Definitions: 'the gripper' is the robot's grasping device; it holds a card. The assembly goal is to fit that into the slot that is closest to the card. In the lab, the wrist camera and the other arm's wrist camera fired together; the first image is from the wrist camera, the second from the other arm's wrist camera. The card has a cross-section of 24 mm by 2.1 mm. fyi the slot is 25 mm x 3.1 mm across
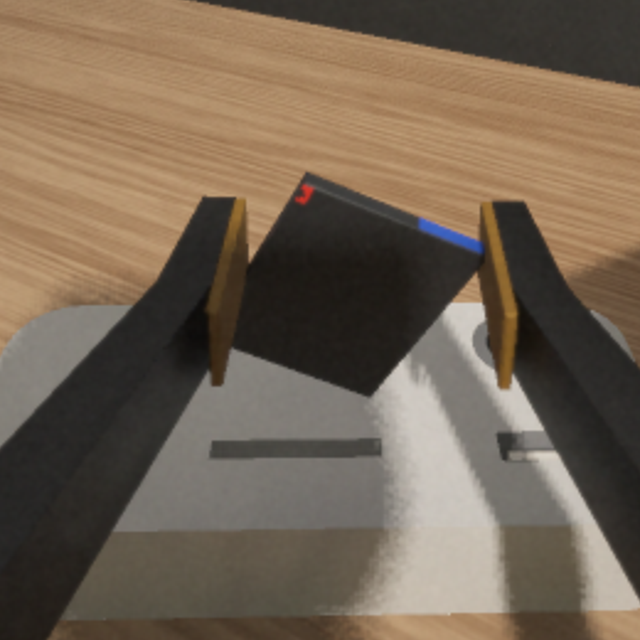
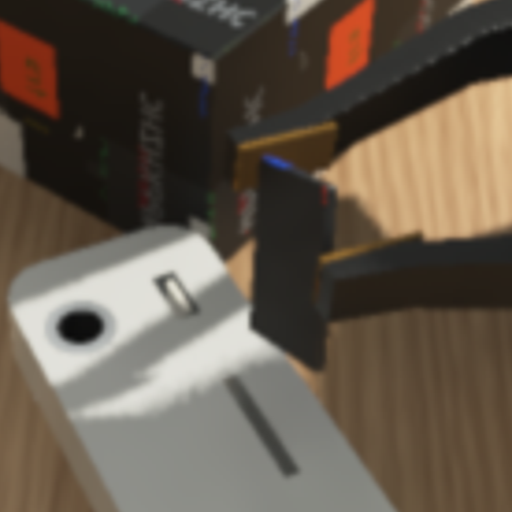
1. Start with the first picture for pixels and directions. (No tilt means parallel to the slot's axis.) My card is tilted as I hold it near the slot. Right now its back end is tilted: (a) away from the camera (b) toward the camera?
b

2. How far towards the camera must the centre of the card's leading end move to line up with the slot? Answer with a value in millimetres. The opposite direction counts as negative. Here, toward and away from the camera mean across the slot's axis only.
-4

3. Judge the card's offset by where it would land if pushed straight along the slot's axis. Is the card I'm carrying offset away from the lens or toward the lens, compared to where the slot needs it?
It's offset toward the lens.

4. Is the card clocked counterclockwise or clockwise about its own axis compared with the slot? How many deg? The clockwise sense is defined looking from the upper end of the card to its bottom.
Clockwise, 2°

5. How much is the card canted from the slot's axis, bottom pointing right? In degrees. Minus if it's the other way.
-24

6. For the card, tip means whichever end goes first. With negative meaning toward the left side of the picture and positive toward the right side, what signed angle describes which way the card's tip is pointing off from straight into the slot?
-24°
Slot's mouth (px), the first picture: [296, 448]
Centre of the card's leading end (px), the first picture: [290, 362]
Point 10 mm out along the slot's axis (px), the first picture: [295, 392]
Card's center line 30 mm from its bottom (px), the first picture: [391, 224]
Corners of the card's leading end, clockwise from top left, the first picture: [210, 326], [370, 384], [369, 398], [206, 340]
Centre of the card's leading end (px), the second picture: [285, 350]
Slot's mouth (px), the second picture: [260, 424]
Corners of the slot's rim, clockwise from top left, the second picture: [221, 379], [236, 374], [301, 472], [285, 478]
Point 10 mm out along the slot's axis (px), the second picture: [262, 388]
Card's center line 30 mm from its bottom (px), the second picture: [296, 182]
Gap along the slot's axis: 18 mm
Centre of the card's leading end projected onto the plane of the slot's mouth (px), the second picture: [279, 419]
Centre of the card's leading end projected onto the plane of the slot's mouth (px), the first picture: [292, 471]

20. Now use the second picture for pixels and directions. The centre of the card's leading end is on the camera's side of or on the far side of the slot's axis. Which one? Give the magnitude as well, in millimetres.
Far side, 2 mm

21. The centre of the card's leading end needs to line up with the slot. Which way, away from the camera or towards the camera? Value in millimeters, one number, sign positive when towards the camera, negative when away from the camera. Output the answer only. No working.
+2
